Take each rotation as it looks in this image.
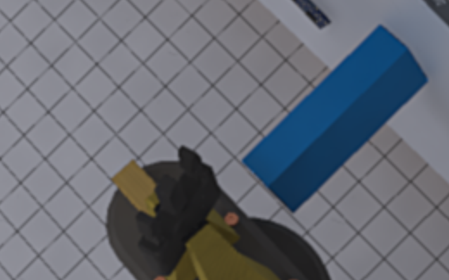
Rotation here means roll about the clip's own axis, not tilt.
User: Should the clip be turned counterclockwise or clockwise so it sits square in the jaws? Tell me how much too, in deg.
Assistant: clockwise, 19°
